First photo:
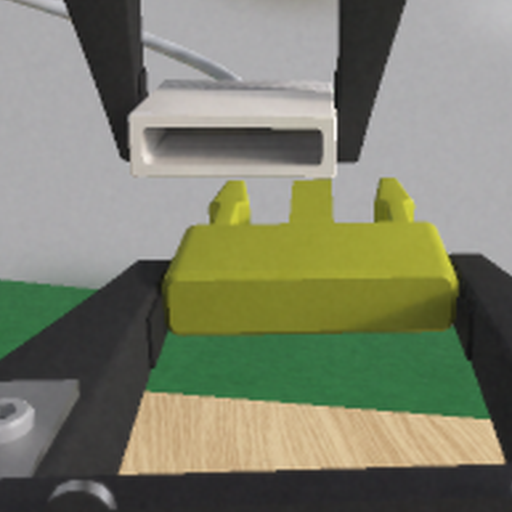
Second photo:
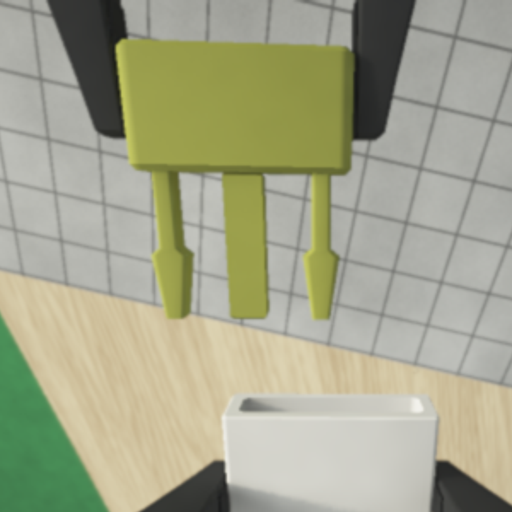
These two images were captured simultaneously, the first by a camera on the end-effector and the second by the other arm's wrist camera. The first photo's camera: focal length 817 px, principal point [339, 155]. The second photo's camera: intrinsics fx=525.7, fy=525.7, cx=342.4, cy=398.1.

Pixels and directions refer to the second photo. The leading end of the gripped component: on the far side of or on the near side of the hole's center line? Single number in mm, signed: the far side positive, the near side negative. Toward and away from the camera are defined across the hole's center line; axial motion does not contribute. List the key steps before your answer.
The second photo: leading end at [250, 316], hole at [331, 404]
The first photo: leading end at [312, 195], hole at [232, 146]
Let g be the gap along the axis, d the offset away from the second photo's camera, and s the offset to the right in the second photo
s ≈ -16.6 mm
In the second photo it looks 18.6 mm out along the axis: 0.93 g + 0.37 d + 0.03 s = 18.6
In the first photo it looks 3.7 mm out along the axis: 0.27 g + 0.87 d + 0.4 s = 3.7
Solving: g = 18.0 mm, d = 6.3 mm
=> 6.3
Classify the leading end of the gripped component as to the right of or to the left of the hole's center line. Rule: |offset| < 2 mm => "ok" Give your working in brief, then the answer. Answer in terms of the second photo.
Leading end at [250, 316], hole at [331, 404]
Gap along the axis ≈ 18.0 mm
Pushed straight in, it lands at [254, 396]
Its miss has a component of 76.3 px left
Scale that way ≈ 4.6 px/mm
Offset = 76.3 / 4.6 = 16.6 mm
=> Left
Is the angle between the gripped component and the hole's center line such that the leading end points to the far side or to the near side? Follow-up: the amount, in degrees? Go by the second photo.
0°
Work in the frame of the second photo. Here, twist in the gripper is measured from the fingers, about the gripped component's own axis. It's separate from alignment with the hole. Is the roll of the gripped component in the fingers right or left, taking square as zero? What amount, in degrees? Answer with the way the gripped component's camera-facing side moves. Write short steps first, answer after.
Across its leading end, its midline runs from [170, 315] to [329, 316]
Square in the fingers, that would run from [170, 315] to [329, 316]
So it's rolled about 0°
=> 0°
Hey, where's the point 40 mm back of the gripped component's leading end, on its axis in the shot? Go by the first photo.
[310, 281]
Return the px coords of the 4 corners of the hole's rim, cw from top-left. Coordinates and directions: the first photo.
[141, 126], [323, 128], [322, 166], [142, 165]
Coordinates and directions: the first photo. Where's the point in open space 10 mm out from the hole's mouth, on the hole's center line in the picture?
[228, 159]
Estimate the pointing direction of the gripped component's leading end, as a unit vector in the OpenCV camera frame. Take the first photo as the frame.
[-0.03, -0.27, 0.96]
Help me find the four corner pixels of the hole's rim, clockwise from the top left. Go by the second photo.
[243, 397], [418, 397], [424, 412], [237, 412]
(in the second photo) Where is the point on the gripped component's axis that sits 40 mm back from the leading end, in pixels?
[240, 100]
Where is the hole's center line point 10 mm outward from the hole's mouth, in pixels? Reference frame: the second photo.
[331, 359]
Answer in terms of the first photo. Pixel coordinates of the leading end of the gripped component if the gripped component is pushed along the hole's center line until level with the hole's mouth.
[312, 170]
